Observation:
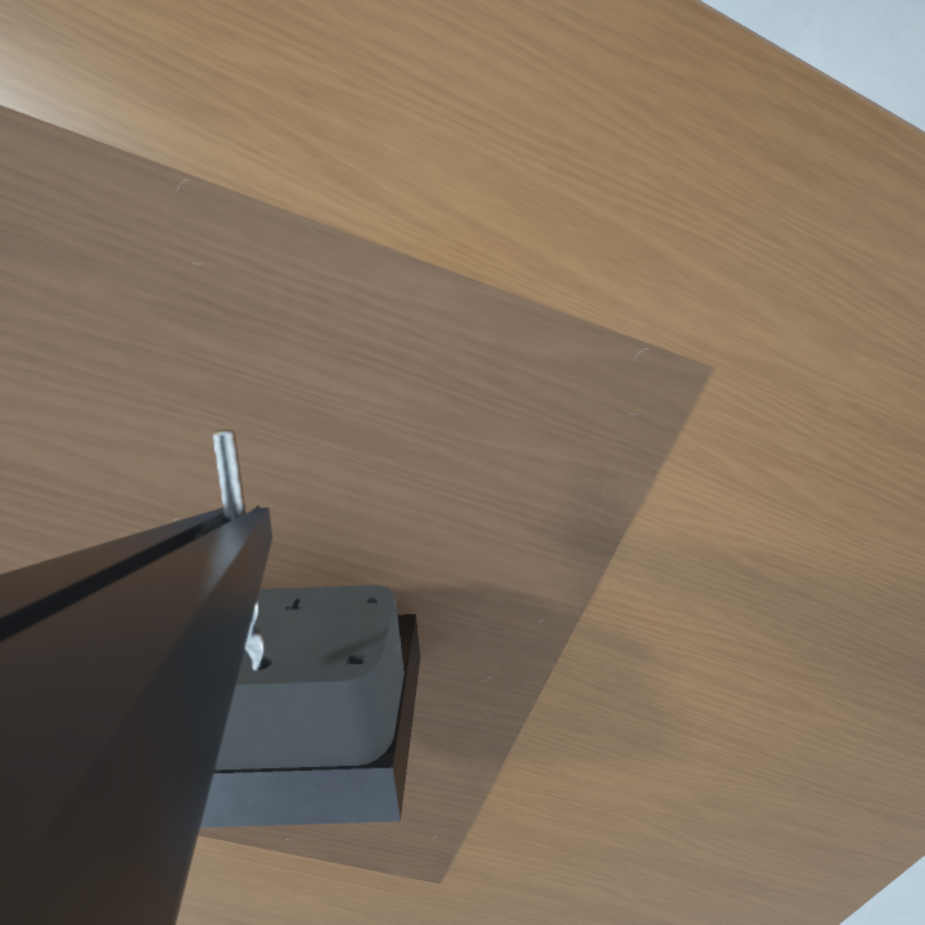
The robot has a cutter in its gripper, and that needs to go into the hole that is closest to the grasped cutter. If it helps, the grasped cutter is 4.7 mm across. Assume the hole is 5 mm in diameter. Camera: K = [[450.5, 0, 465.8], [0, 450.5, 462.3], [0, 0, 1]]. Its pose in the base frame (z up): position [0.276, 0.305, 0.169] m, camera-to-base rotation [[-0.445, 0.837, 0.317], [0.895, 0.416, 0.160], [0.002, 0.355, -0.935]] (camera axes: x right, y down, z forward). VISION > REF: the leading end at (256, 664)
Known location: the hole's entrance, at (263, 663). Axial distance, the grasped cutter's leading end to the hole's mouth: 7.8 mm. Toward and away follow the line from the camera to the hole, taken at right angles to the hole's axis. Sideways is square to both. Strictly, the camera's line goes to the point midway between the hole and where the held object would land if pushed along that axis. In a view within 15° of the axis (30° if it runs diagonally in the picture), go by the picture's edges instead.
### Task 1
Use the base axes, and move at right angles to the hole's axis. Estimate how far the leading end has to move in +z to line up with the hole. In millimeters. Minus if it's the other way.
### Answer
-8.5
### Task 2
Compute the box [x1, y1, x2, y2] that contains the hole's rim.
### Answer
[254, 656, 272, 669]
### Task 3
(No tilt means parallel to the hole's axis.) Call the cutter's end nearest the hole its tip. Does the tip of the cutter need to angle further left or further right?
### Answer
Further right
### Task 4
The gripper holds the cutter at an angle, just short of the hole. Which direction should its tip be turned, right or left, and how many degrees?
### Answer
Right, 5 degrees
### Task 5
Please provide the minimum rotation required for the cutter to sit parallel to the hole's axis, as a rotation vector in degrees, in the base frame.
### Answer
[-3, 5, 3]
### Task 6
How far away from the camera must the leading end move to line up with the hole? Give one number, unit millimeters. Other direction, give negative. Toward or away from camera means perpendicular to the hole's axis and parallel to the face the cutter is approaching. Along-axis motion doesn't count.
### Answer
8.9
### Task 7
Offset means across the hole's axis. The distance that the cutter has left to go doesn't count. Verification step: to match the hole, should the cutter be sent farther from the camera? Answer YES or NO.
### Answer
YES
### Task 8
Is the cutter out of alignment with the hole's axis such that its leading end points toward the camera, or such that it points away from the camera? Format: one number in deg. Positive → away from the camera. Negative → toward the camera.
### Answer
-4
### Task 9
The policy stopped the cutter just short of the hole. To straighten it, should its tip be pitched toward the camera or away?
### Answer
Its tip should be pitched away from the camera.
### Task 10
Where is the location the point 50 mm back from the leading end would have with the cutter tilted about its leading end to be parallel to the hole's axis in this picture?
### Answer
(210, 492)
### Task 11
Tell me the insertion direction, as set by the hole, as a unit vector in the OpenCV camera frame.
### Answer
[0.04, 0.93, 0.35]
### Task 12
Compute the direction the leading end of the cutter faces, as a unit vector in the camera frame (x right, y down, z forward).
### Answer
[0.00, 0.97, 0.26]
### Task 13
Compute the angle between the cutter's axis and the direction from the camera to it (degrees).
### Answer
54 deg
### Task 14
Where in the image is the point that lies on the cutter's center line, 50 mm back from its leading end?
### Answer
(231, 484)
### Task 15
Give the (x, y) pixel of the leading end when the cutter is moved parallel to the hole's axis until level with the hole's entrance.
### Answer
(262, 686)
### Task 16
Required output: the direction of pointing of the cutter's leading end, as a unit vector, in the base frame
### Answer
[0.89, 0.44, 0.10]
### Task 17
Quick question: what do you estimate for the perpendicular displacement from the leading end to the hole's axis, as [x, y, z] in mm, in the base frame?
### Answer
[1.6, -2.9, -8.5]
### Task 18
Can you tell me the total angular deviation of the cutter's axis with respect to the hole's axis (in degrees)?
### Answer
6 deg
